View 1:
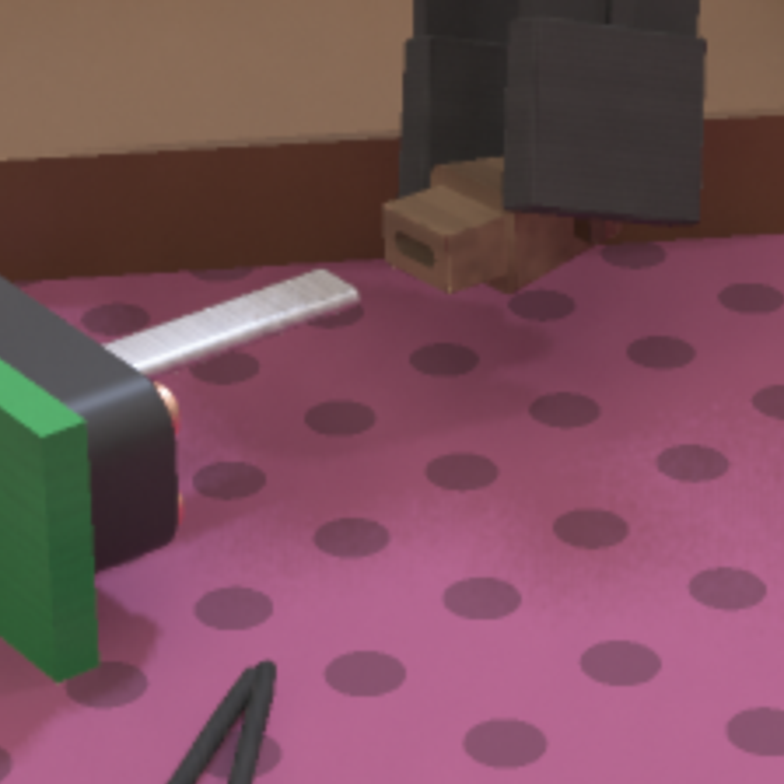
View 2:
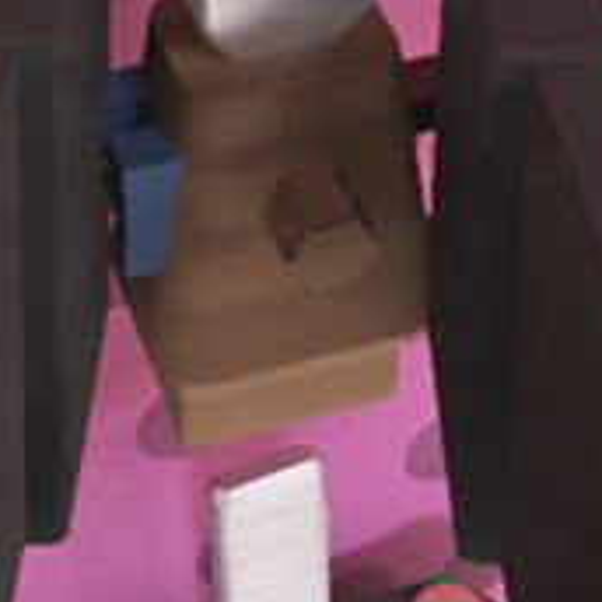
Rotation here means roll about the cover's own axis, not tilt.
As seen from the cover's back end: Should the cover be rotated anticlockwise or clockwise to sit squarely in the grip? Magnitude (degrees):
Clockwise, 20°

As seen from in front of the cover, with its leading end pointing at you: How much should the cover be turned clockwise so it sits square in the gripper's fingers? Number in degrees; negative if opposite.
-20

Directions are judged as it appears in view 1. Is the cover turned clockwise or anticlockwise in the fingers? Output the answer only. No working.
Clockwise
